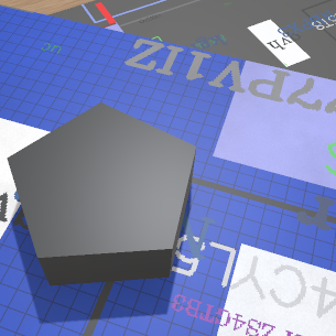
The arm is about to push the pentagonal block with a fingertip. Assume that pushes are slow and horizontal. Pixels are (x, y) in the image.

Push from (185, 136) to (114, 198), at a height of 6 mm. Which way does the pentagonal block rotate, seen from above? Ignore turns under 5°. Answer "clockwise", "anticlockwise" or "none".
none
